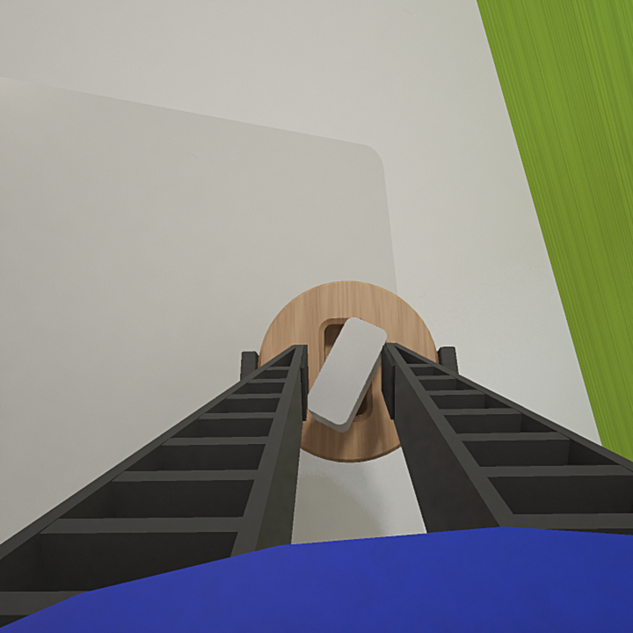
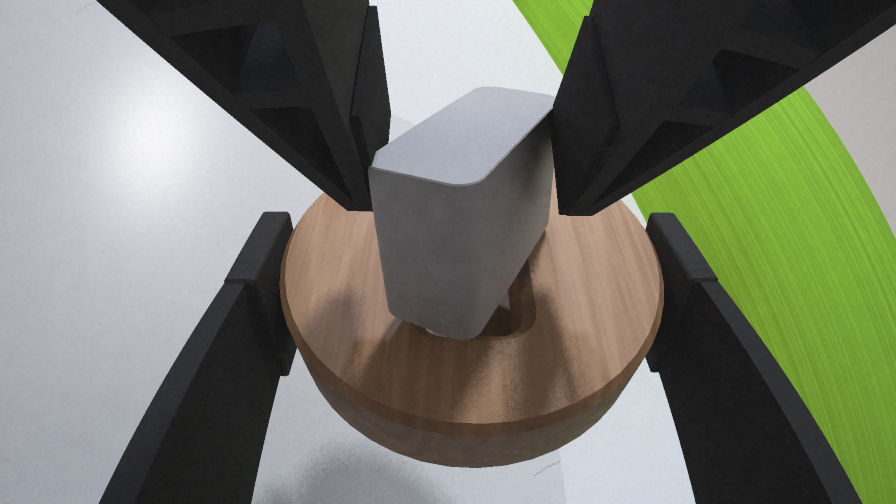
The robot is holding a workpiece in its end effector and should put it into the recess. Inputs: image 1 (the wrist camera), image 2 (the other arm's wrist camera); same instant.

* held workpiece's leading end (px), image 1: (348,383)
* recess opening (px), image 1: (345,368)
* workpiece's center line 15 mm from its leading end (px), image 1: (347,374)
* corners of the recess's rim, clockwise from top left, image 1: (323,323), (364,322), (368,416), (325,416)
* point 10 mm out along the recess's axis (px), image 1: (345,365)
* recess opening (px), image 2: (469,245)
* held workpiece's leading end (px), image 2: (477,259)
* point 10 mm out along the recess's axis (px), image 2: (471,201)
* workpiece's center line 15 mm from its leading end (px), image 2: (477,177)
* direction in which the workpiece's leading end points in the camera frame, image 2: [0.03, 0.80, 0.60]
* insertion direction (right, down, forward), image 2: [0.00, 0.70, 0.71]
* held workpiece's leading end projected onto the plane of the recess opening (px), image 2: (476,270)
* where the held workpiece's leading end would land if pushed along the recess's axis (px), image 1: (348,384)
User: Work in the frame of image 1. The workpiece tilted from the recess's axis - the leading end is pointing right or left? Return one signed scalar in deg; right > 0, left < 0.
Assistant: 2
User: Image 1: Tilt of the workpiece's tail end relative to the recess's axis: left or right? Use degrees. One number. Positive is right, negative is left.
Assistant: -2
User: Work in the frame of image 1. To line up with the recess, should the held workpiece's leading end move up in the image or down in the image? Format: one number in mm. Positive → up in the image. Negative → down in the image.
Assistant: 6.0
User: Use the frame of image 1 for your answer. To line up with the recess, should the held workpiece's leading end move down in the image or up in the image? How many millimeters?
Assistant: 6.0 mm up
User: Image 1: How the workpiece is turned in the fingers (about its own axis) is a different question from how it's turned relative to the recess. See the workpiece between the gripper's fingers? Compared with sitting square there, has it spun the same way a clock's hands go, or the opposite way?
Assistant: It has spun the same way as a clock's hands, by 28°.
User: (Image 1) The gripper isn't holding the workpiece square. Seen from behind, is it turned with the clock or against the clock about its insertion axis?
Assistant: It's turned with the clock.
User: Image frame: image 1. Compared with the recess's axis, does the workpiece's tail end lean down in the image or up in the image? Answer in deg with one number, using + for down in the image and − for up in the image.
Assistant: -9
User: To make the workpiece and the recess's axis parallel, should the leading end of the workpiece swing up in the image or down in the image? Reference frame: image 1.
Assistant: up
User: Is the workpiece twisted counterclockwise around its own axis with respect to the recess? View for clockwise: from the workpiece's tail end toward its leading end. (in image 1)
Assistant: no
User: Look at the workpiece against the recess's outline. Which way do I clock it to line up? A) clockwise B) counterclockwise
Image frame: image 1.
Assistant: B
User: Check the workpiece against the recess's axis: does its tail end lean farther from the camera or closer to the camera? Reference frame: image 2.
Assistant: farther
